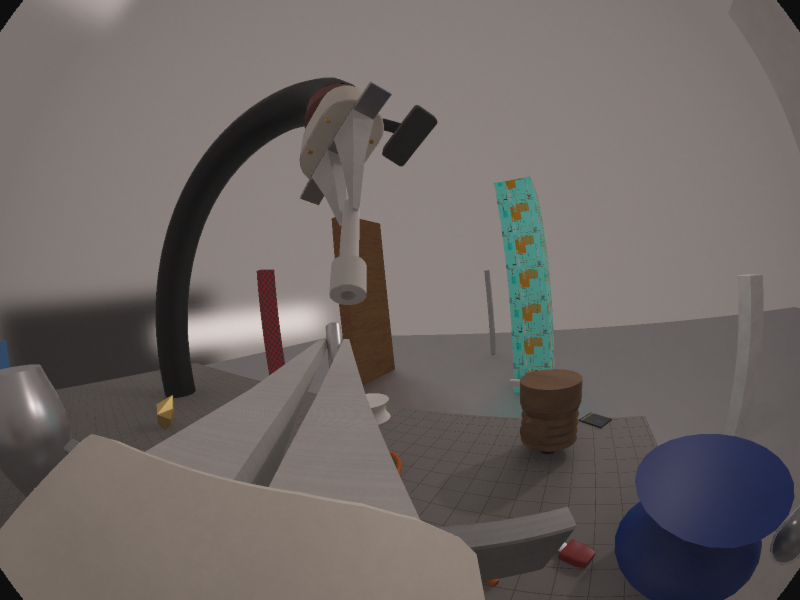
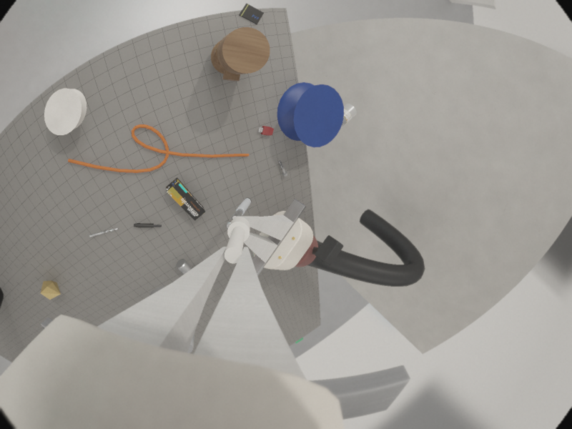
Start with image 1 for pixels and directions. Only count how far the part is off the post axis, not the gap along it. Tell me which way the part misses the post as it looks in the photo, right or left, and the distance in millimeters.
Right, 9.2 millimeters
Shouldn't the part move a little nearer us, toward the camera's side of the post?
No
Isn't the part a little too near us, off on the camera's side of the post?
Yes
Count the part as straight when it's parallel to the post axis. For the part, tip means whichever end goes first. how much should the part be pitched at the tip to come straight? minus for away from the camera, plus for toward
+4°
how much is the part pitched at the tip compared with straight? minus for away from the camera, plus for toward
-4°
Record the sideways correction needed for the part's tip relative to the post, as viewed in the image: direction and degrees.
Right, 7°
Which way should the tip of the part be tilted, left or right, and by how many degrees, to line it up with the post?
Right, 7 degrees
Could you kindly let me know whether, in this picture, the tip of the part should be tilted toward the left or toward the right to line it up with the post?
The tip should be tilted toward the right.
